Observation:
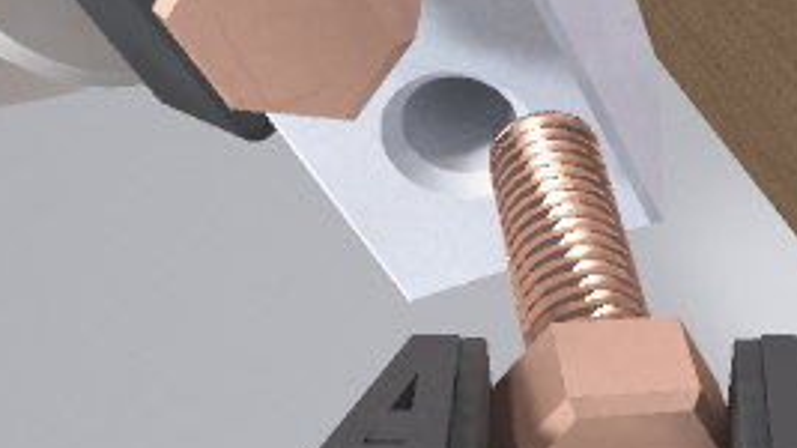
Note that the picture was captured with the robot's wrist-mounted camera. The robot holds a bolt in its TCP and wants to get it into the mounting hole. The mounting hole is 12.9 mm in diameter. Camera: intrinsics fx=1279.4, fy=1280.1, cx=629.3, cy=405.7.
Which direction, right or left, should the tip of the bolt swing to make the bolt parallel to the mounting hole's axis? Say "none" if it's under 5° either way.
right
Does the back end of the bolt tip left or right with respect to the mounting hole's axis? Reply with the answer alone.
right
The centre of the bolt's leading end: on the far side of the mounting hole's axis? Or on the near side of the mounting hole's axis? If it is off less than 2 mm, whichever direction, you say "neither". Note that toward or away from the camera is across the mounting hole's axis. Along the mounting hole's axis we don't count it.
near side
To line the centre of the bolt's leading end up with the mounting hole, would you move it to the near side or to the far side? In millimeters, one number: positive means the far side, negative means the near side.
+3.6
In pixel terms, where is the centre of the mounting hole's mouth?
[459, 137]
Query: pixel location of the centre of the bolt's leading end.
[543, 154]
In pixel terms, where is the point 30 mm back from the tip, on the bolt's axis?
[596, 370]
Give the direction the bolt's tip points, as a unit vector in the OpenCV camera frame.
[-0.20, -0.76, 0.62]
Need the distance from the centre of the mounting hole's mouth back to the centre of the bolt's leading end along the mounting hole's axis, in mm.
5.8 mm
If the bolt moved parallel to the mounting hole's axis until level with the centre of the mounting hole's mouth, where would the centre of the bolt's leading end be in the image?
[545, 120]
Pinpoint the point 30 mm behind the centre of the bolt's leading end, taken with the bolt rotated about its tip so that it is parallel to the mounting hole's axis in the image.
[532, 368]
